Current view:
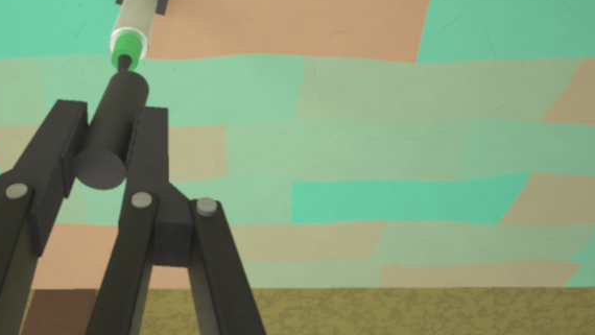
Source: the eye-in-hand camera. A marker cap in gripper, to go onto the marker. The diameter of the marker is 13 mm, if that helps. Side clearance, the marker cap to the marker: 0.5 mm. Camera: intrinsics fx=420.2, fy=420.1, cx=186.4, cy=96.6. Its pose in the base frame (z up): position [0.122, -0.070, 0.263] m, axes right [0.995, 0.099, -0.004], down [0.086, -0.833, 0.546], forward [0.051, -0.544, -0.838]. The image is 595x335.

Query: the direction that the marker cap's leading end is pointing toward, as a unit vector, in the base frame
[0.06, -0.02, -1.00]
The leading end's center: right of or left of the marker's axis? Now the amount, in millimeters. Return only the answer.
Right, 4.4 mm
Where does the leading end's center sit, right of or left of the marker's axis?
Right
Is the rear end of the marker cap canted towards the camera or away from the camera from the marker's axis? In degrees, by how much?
Towards, 1°
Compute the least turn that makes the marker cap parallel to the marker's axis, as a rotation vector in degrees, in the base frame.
[1, 4, 0]
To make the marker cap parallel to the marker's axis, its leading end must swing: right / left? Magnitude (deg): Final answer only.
Left, 4°
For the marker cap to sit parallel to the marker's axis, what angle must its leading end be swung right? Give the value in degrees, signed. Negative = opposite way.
-4
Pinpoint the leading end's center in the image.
(129, 88)
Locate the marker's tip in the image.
(121, 71)
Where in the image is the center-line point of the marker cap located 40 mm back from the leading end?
(105, 153)
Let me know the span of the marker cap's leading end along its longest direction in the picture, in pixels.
42 px
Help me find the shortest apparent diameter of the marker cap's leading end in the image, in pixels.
35 px
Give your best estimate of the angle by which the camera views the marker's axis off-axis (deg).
31°
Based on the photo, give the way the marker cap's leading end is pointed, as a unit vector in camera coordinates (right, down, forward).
[0.07, -0.52, 0.85]
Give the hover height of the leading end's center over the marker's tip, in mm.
12.0 mm
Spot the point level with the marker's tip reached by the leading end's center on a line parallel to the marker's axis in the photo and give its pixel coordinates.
(132, 72)
